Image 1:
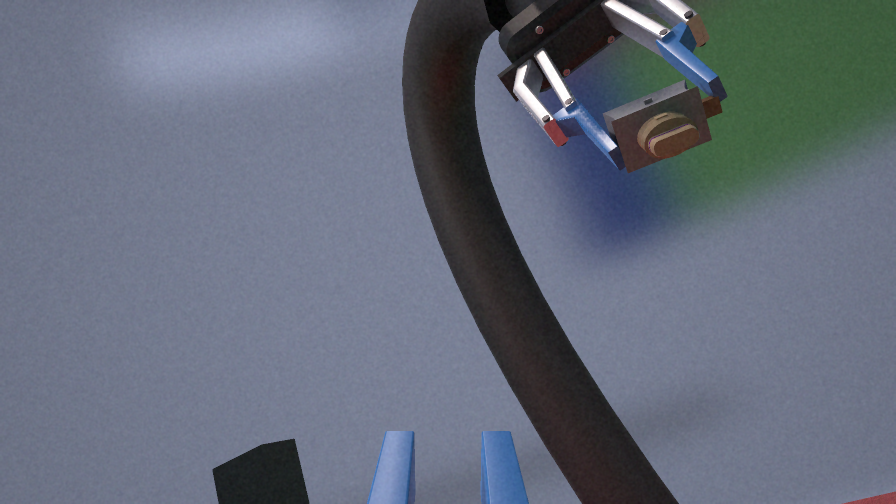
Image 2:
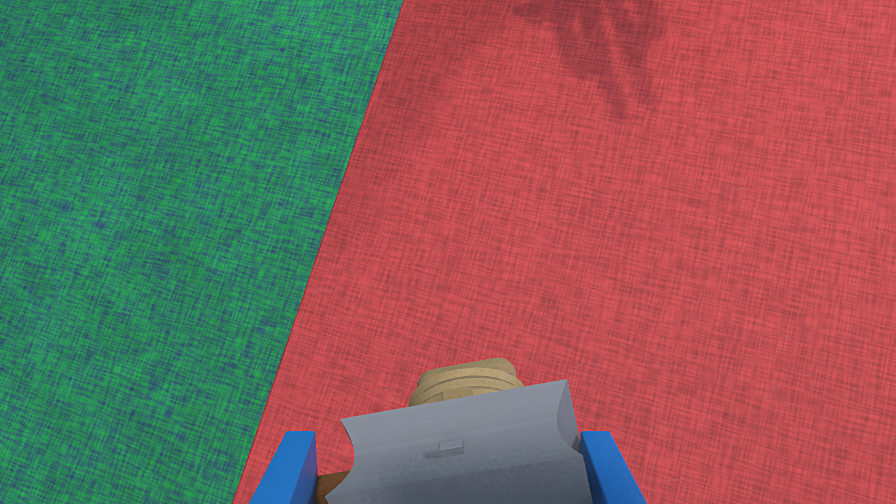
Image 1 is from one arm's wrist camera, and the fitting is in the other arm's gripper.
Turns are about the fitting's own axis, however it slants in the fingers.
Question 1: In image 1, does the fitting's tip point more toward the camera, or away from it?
Toward

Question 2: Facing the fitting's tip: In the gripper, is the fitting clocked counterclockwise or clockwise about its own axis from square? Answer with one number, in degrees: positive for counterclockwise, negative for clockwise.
-14

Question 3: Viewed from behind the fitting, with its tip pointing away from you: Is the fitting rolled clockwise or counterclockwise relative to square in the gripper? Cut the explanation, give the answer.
Counterclockwise

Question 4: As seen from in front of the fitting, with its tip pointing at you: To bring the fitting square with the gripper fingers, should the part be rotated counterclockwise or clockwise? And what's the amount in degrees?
14 degrees counterclockwise
